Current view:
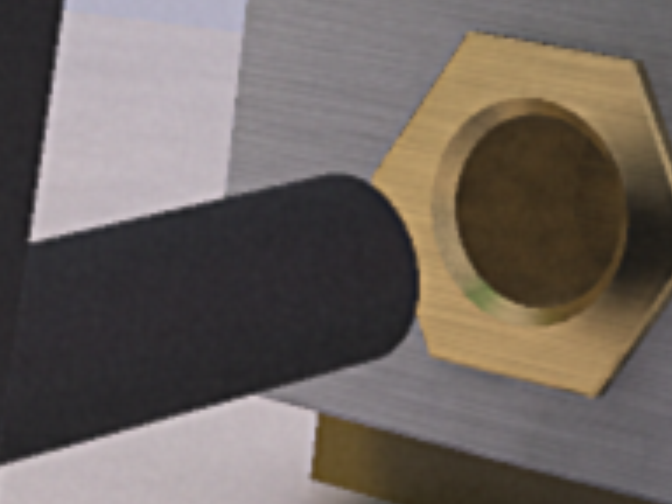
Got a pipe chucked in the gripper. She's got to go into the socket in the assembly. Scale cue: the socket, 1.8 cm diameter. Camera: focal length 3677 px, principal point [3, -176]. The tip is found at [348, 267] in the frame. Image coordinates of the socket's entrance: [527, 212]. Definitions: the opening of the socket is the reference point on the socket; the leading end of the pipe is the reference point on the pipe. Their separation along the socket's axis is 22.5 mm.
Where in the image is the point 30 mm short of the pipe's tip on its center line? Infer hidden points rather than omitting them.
[100, 331]

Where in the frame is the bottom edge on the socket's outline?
[538, 309]

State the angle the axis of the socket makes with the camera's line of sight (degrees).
32°

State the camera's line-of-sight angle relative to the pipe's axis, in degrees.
45°

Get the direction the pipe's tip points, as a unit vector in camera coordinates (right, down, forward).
[0.75, -0.10, 0.66]

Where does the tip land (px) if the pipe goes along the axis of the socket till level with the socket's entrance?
[487, 253]

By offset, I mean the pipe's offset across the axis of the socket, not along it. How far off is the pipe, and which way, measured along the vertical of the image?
3 mm toward the bottom

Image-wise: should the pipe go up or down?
Up

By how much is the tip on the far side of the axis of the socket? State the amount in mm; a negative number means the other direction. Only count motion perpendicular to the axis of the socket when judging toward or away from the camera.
5

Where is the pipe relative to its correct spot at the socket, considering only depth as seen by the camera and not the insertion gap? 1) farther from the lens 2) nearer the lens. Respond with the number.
1

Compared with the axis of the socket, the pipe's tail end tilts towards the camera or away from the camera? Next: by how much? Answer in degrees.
away, 10°

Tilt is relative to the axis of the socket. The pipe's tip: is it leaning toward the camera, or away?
toward
